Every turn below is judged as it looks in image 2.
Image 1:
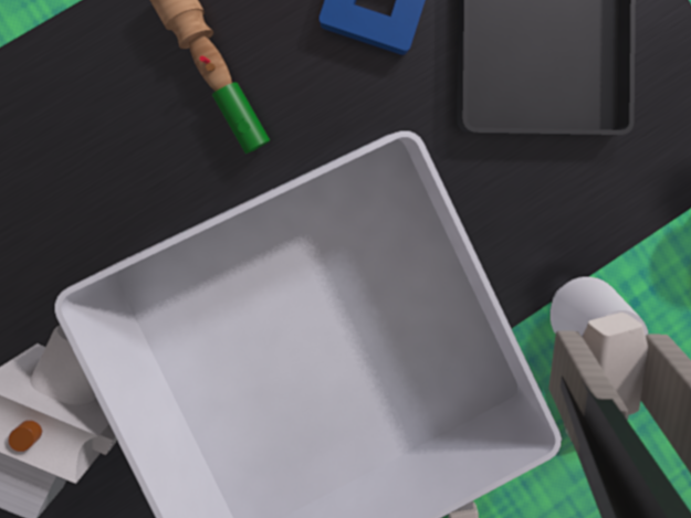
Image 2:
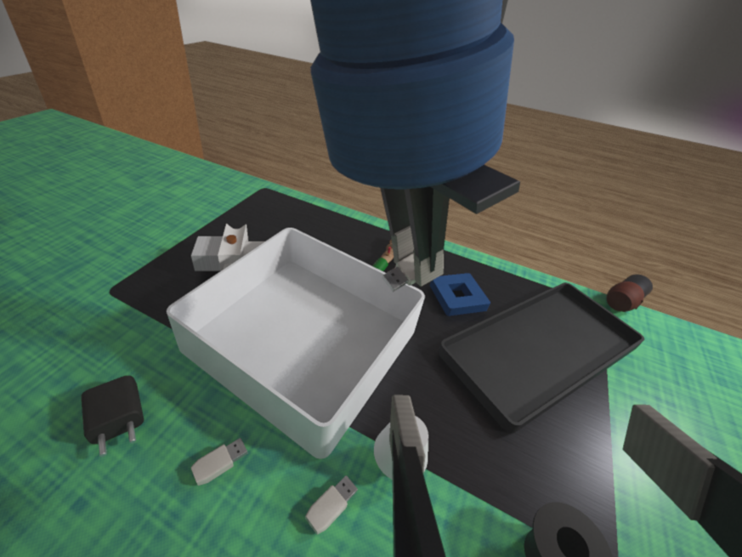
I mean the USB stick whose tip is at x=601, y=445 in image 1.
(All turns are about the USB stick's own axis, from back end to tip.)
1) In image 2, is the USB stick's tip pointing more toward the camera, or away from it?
Toward
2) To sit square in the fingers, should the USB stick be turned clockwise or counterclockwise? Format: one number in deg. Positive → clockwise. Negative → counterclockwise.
-21
